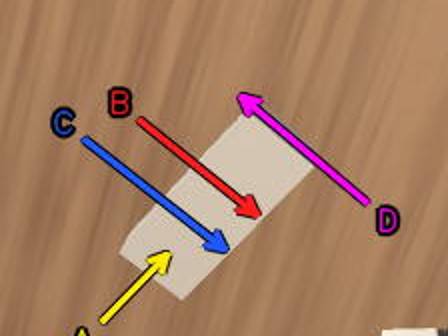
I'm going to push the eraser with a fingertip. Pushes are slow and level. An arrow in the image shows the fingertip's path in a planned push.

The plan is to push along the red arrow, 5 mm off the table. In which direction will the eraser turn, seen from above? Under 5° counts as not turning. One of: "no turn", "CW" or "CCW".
CW
